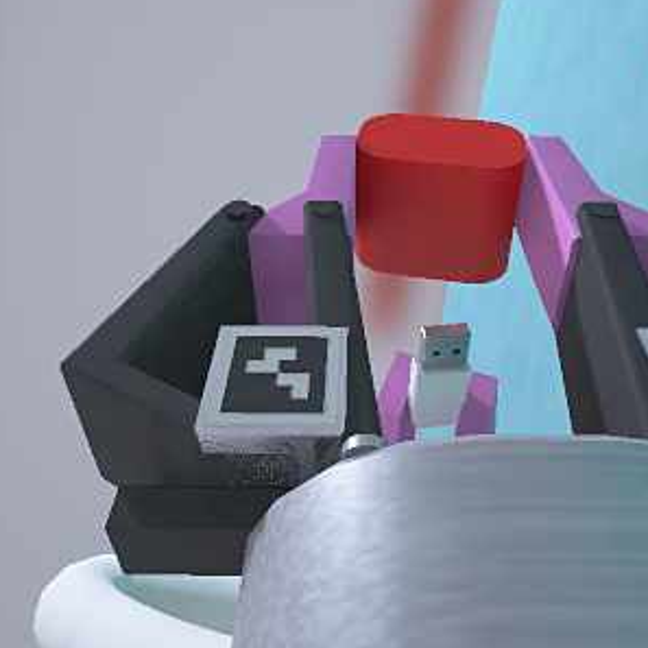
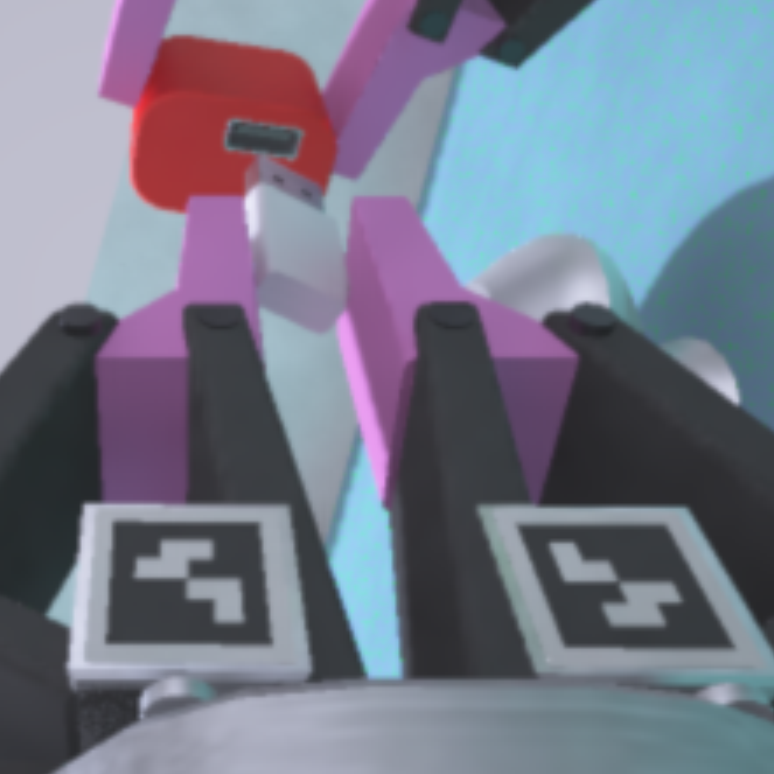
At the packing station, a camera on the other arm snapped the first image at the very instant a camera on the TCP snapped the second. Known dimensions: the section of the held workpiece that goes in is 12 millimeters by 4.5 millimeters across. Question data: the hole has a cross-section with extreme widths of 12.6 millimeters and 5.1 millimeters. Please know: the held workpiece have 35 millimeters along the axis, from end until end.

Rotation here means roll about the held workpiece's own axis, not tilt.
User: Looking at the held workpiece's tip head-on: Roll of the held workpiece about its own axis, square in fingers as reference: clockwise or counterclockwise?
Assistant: Counterclockwise

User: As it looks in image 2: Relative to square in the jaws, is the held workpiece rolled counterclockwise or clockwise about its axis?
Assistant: Clockwise
